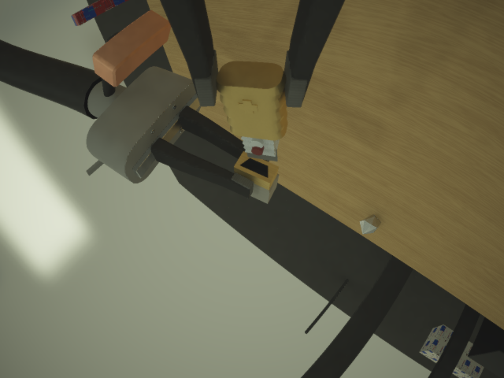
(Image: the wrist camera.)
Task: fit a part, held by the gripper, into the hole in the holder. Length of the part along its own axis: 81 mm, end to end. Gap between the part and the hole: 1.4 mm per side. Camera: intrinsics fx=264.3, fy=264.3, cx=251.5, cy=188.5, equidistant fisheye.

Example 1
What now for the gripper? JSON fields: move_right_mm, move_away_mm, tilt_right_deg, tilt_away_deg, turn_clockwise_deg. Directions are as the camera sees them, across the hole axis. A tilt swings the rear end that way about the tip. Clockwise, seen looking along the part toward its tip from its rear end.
{"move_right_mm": -5.4, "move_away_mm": 5.6, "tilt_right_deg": 8, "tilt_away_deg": 2, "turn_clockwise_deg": 13}

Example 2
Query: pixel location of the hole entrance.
(256, 166)

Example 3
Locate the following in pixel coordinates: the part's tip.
(263, 155)

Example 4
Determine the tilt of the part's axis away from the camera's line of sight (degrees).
31

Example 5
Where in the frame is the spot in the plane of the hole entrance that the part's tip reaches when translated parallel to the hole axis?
(262, 172)
